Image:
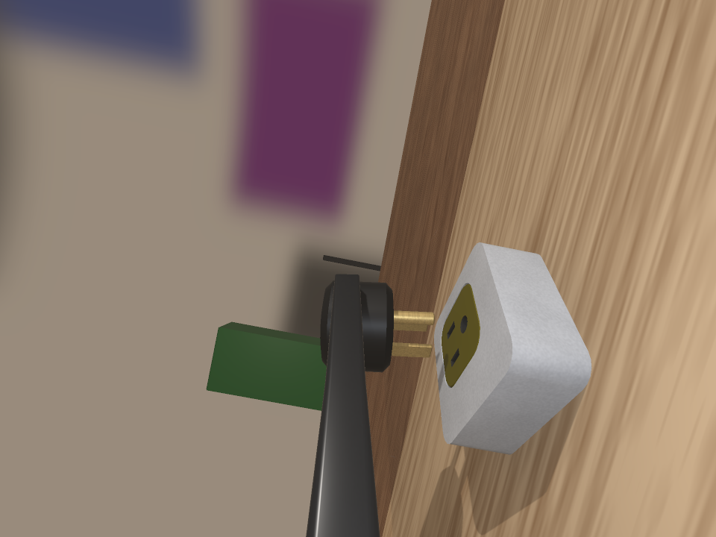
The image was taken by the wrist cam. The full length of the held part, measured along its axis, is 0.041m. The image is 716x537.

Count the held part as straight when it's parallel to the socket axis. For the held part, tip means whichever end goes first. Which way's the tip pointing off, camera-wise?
Toward the camera.
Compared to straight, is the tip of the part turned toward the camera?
Yes
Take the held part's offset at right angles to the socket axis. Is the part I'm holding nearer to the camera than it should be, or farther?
It's farther than it should be.
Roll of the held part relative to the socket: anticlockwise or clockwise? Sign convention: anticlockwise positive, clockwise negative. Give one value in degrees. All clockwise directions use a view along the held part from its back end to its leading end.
-0.9
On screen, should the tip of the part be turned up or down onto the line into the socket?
down
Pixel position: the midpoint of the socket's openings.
x=457, y=334
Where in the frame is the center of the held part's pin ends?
x=431, y=329
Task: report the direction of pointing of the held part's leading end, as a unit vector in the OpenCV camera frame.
[1.00, 0.04, -0.04]
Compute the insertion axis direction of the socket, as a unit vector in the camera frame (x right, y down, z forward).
[0.98, 0.19, 0.03]
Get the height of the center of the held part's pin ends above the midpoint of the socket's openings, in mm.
8
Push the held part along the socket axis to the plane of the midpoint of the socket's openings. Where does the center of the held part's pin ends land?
x=451, y=332
